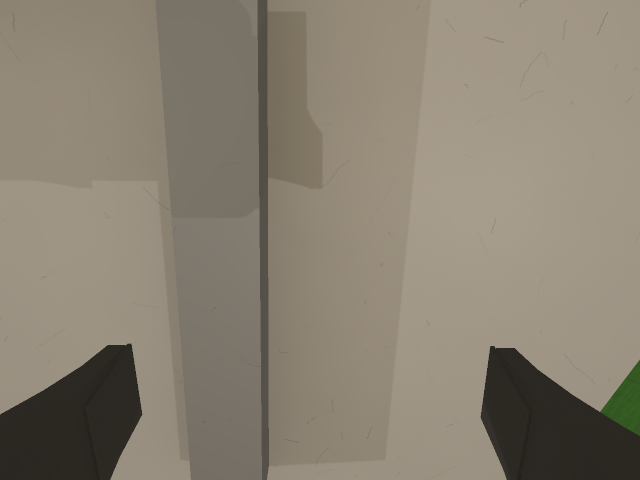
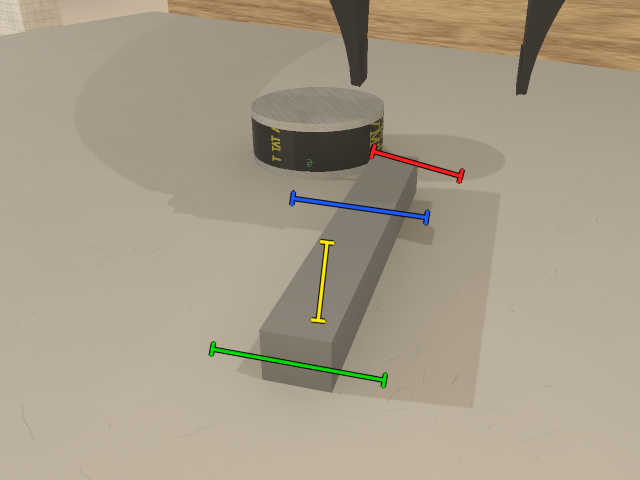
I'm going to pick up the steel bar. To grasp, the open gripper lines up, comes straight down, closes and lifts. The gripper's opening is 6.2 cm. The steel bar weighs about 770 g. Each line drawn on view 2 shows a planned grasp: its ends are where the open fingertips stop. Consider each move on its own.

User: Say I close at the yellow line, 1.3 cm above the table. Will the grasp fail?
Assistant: Yes.

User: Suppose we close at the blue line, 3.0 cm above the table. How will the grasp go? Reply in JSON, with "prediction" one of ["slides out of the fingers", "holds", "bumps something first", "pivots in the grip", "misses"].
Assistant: {"prediction": "misses"}
